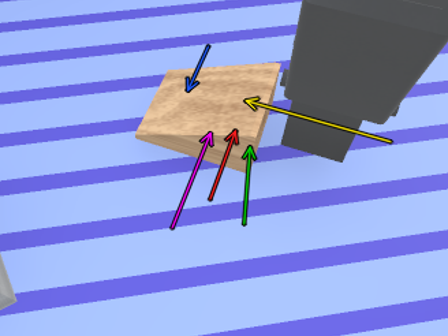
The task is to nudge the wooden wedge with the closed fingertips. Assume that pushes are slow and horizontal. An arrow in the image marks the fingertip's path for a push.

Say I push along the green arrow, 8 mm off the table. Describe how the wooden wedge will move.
It slides, and turns counterclockwise by about 10° (seen from above).
